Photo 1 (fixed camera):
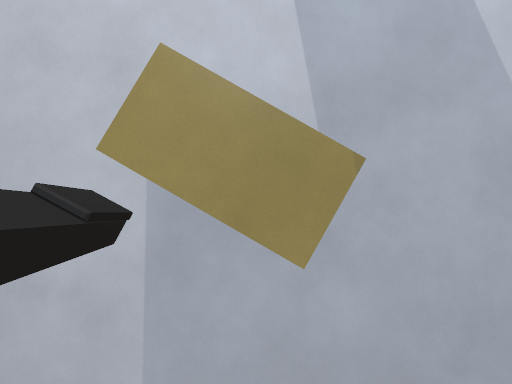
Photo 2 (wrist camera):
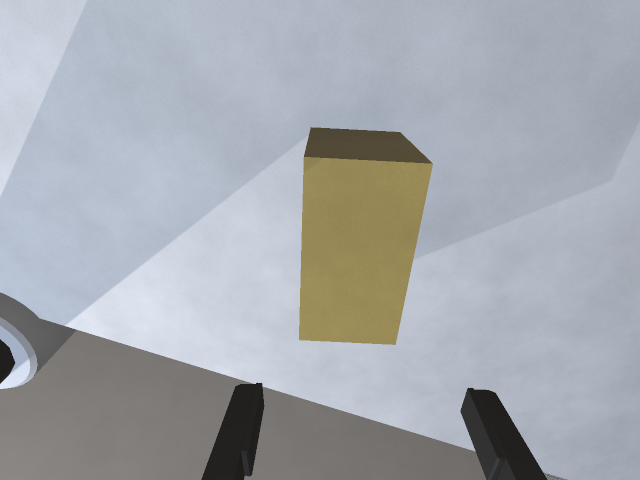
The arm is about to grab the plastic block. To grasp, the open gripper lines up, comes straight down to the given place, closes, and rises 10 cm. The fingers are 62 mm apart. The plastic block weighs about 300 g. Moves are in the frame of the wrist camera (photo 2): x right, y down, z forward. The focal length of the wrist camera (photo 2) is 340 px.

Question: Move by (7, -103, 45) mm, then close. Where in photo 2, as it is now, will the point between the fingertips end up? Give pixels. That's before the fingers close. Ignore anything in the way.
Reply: (367, 116)

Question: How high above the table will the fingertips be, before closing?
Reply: 42 mm

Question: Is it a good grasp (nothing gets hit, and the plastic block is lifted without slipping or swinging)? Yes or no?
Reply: No

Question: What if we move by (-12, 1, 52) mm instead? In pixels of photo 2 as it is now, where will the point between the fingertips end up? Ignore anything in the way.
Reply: (323, 347)

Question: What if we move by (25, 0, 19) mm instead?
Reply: (424, 372)

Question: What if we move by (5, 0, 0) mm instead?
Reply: (380, 396)

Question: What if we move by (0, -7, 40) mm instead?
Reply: (351, 336)

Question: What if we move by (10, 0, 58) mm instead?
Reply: (369, 340)

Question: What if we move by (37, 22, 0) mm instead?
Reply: (481, 466)
